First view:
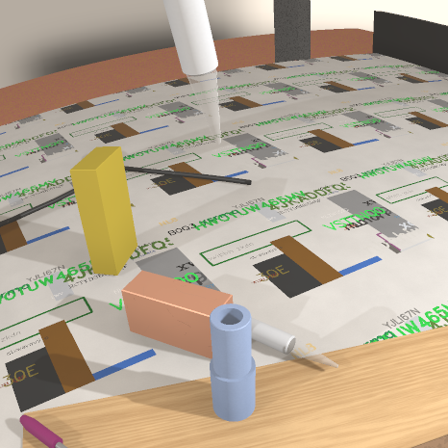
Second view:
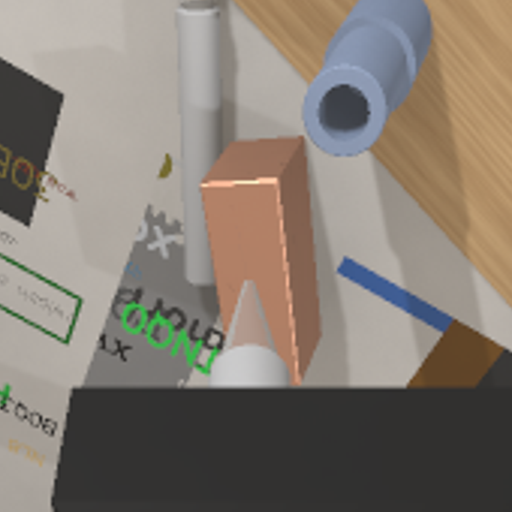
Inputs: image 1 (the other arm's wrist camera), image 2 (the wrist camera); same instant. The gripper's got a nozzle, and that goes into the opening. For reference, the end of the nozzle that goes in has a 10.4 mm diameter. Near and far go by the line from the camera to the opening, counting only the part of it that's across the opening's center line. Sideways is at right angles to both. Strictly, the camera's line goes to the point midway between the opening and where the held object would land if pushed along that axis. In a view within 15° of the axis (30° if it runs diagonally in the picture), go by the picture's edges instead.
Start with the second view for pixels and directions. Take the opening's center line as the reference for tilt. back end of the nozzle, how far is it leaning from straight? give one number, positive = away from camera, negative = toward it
-8.5°
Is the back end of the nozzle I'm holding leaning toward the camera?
Yes.
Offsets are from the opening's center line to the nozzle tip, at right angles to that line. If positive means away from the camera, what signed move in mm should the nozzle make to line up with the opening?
-1.1 mm
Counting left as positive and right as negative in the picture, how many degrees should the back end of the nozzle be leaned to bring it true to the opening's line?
12.5°
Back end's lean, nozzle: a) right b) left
a
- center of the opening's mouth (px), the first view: (230, 316)
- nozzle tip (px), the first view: (218, 143)
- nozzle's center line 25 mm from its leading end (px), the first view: (204, 85)
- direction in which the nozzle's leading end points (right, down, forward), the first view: [0.21, 0.54, 0.82]
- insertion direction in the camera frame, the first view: [0.08, 0.72, 0.69]
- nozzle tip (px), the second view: (249, 285)
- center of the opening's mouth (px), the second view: (343, 113)
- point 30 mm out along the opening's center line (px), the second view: (316, 161)
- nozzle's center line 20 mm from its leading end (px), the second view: (249, 342)
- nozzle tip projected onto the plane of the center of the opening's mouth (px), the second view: (343, 119)
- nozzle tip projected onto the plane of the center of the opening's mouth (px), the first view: (228, 315)
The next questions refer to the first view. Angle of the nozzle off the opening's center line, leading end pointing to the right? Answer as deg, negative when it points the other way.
7.6
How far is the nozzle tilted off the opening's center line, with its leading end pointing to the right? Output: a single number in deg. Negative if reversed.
7.6
